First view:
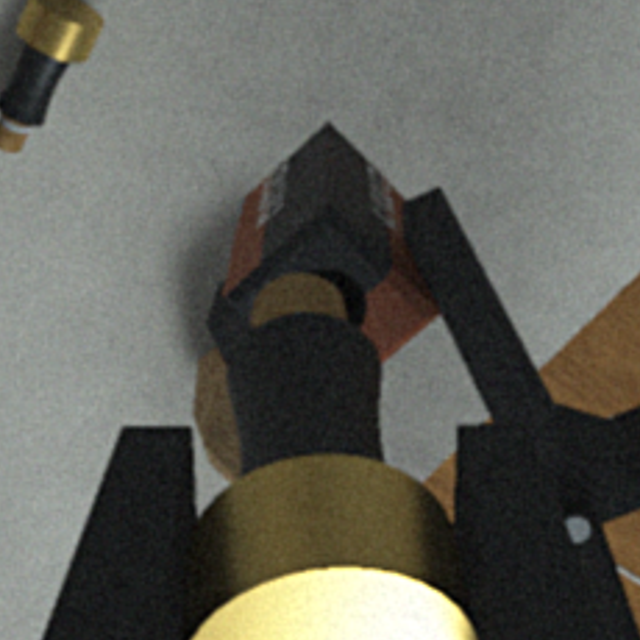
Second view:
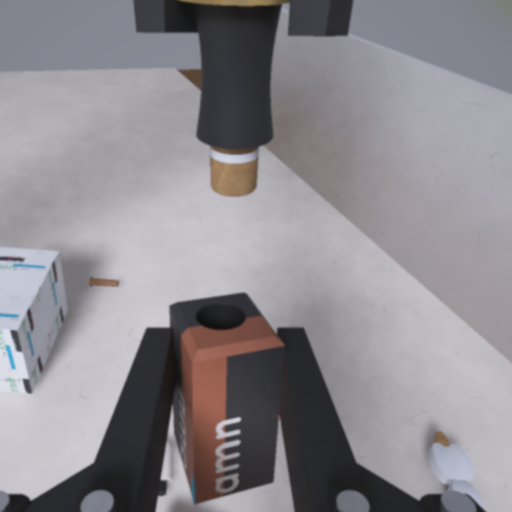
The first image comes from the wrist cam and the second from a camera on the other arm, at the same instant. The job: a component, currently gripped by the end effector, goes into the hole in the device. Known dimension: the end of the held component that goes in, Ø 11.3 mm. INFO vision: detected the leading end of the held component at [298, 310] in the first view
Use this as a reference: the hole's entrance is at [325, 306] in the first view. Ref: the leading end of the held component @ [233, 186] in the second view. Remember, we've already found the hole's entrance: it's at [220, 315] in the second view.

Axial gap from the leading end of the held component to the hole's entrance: 28.8 mm
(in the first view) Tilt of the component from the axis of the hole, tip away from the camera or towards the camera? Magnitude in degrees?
10° towards
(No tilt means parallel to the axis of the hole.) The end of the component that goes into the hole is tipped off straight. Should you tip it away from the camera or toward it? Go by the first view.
away
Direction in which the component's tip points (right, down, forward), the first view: [-0.08, -0.48, 0.87]
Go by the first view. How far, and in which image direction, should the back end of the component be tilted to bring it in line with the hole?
5° to the left
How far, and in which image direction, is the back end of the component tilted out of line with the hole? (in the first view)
5° to the right
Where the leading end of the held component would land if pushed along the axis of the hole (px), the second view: [231, 290]
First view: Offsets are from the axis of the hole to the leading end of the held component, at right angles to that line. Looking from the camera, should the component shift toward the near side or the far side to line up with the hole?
Far side
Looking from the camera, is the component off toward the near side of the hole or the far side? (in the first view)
Near side
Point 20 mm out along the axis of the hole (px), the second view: [221, 240]
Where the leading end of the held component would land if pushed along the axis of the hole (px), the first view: [303, 226]
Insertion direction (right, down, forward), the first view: [0.00, -0.33, 0.94]
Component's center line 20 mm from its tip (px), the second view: [235, 104]
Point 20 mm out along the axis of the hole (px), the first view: [324, 369]
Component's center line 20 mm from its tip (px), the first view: [308, 415]
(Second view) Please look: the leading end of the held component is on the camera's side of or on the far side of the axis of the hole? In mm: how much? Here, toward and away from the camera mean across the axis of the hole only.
12.8 mm to the far side
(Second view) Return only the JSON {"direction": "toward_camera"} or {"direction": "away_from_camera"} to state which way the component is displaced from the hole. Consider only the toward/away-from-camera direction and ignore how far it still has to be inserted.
{"direction": "away_from_camera"}
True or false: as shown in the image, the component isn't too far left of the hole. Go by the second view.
True
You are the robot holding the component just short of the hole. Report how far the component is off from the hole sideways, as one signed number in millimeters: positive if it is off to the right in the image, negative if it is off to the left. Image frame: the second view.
+2.5 mm
